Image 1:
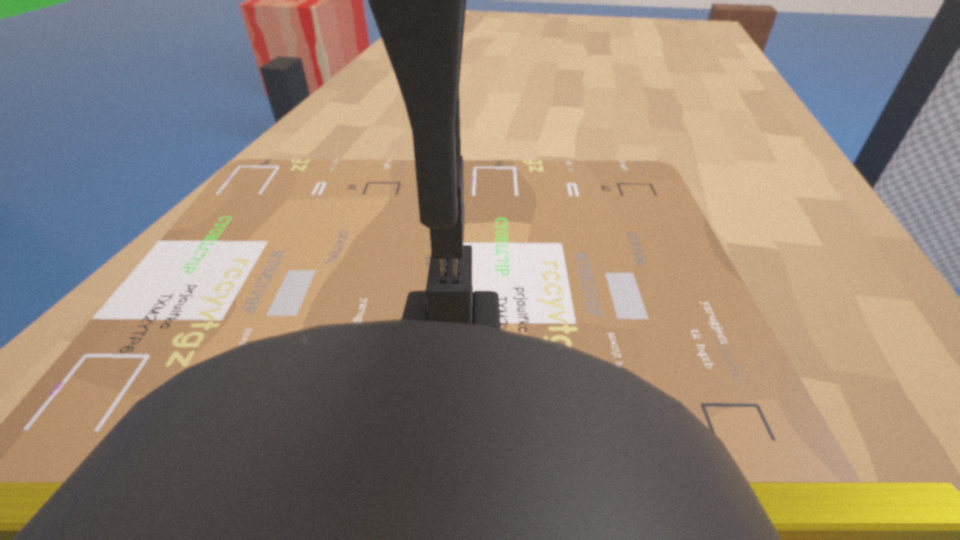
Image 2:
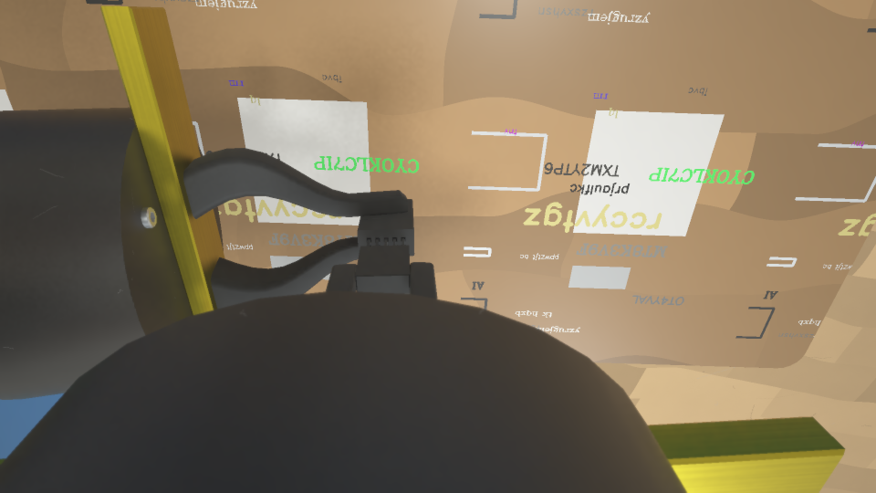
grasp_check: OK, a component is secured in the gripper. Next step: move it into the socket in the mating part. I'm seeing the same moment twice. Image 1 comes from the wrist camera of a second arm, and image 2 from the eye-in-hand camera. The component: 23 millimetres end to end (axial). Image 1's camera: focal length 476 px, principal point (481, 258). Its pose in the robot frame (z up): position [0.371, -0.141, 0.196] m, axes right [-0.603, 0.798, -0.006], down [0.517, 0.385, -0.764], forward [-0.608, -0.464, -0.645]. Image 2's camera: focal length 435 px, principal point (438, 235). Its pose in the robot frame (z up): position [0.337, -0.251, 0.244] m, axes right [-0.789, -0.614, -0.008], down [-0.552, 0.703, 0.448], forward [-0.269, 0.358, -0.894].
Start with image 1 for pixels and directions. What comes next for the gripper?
It's lined up and straight, so guide it straight in.
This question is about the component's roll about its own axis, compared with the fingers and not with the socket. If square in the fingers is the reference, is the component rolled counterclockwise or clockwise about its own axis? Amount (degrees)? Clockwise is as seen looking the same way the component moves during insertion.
0°
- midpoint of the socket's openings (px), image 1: (450, 266)
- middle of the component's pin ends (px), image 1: (450, 266)
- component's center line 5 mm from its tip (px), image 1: (449, 246)
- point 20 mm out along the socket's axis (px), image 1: (446, 182)
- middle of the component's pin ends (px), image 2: (386, 243)
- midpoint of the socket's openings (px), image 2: (386, 243)
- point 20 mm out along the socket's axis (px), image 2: (383, 279)
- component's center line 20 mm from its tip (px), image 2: (383, 279)
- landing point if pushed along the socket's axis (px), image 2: (386, 243)
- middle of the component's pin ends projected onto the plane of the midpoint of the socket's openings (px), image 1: (450, 266)
